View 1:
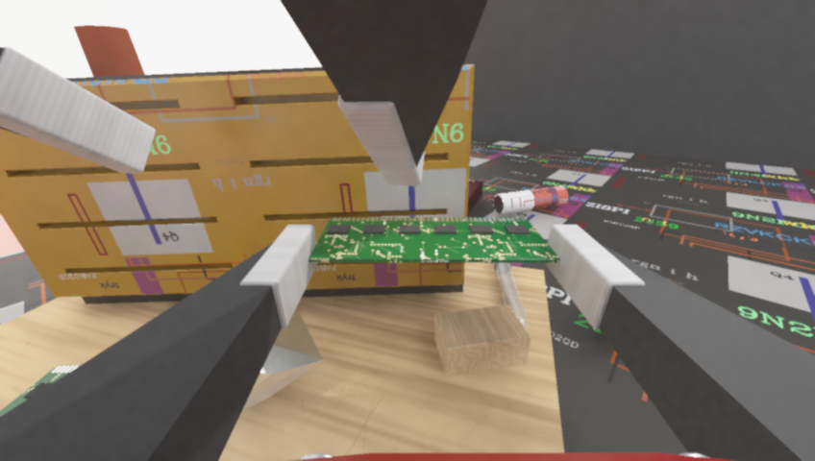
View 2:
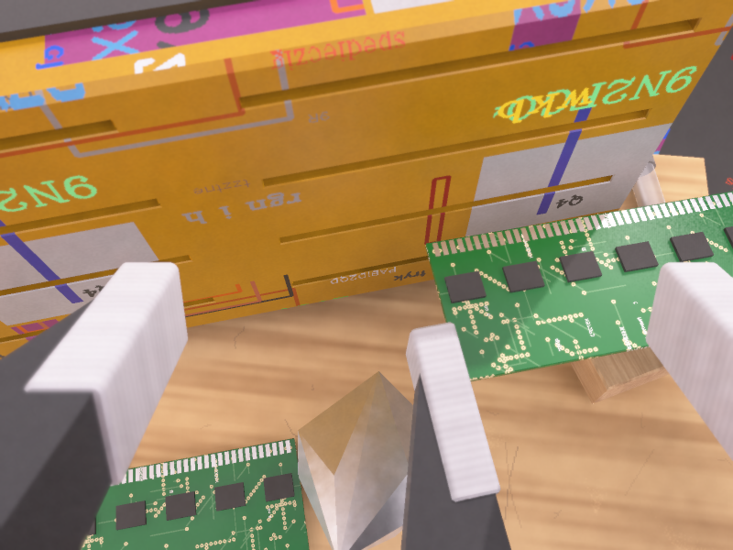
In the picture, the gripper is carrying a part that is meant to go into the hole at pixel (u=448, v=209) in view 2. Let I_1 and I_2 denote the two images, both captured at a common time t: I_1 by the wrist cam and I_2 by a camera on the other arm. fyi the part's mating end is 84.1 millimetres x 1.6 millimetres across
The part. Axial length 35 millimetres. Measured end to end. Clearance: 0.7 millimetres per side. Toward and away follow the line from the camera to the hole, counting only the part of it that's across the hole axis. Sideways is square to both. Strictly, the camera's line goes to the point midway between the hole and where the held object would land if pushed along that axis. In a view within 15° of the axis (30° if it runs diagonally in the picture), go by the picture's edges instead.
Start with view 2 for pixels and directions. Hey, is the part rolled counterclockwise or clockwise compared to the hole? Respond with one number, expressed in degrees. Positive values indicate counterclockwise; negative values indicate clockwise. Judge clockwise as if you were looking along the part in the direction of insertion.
-2

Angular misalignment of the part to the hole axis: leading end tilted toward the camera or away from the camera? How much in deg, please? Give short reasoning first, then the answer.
If it were straight, the part would be seen about 66° from end-on
It's seen about 66° from end-on
Its rear end leans 66 - 66 = 0°
Final answer: 0 degrees

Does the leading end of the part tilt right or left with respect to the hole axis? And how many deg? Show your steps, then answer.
Leading end at (591, 216)
30 mm back along its center line: (636, 328)
If it were straight, that would be at (637, 328)
The difference has a component of 0.7 px left
At about 4.67 px/mm, that's 0.7 / 4.67 = 0.1 mm
Its rear end leans asin(0.1 / 30) = 0° that way
Final answer: 0 degrees

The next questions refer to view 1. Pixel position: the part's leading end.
(428, 219)

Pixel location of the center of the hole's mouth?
(355, 215)

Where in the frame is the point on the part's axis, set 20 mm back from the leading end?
(431, 240)

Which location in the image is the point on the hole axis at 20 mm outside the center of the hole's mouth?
(347, 234)

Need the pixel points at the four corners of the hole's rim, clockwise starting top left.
(264, 215), (445, 208), (445, 214), (266, 221)

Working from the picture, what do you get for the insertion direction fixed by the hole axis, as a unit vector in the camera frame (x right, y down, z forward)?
[0.00, -0.43, 0.90]

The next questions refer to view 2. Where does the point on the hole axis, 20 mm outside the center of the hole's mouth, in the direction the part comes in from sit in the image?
(470, 280)

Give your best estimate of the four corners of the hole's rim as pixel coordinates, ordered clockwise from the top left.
(282, 237), (611, 175), (607, 182), (283, 243)

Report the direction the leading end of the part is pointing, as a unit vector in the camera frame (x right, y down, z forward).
[-0.20, -0.88, 0.43]

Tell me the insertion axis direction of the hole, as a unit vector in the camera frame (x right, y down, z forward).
[-0.20, -0.88, 0.43]

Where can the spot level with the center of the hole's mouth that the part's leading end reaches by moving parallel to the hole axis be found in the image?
(577, 183)

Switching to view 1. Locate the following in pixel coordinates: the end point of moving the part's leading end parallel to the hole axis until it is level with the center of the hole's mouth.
(426, 210)
